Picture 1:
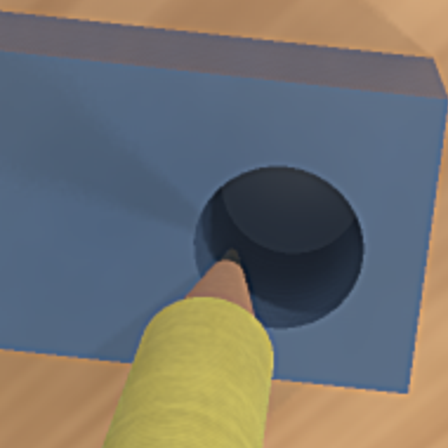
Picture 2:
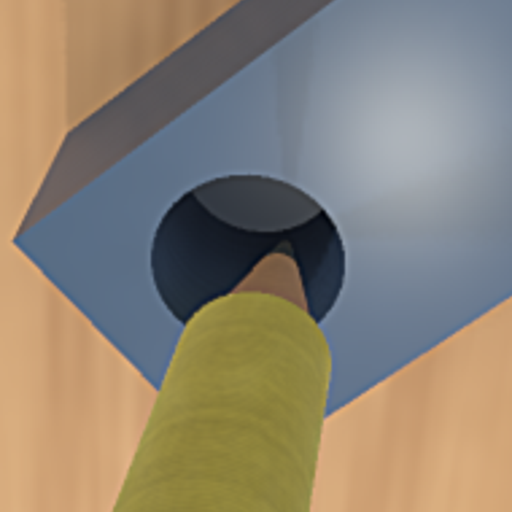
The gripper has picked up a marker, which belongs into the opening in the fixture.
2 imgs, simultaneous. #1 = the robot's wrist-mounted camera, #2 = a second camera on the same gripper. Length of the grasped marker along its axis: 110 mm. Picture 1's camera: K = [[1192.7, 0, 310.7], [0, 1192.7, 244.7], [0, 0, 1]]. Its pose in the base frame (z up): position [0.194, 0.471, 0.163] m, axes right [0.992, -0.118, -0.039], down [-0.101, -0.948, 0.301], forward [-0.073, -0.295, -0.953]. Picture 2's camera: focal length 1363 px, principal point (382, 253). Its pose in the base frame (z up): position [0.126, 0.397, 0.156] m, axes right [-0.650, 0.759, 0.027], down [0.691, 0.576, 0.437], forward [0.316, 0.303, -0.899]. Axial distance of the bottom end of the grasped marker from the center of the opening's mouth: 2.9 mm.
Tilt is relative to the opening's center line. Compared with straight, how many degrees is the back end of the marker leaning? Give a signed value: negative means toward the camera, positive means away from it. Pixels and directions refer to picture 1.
+5°
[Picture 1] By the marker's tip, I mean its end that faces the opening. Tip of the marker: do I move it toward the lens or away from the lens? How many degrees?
Away from the lens, 5°
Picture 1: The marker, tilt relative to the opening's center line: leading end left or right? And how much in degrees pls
2° left
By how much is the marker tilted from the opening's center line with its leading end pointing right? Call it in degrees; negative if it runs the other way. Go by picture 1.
-2
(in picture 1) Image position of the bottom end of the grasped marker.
(232, 254)
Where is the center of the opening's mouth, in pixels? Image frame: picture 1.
(278, 249)
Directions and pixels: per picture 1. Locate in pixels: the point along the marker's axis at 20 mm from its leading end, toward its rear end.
(212, 333)
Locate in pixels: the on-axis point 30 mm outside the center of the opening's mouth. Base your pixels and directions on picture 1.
(257, 347)
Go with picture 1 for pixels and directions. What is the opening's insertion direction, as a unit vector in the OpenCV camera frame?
[0.04, -0.30, 0.95]
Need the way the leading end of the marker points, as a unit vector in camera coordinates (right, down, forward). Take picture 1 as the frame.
[0.03, -0.38, 0.92]
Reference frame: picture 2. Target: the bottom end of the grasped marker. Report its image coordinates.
(285, 247)
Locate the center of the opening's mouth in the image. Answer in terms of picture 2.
(248, 264)
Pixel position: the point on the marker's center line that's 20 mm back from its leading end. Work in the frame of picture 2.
(261, 334)
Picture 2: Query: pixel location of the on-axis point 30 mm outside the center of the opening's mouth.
(226, 425)
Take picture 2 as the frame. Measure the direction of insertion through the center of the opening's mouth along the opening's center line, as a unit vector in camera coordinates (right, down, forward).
[-0.03, -0.44, 0.90]
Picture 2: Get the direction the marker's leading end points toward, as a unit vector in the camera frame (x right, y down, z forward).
[0.03, -0.38, 0.92]
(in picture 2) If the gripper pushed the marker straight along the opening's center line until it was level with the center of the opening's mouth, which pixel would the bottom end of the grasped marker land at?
(286, 234)
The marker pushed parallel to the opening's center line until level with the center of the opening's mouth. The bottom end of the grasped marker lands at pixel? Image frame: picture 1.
(234, 246)
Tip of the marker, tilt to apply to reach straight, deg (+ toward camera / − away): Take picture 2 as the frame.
3°
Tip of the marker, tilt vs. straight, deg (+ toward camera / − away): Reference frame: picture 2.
-3°
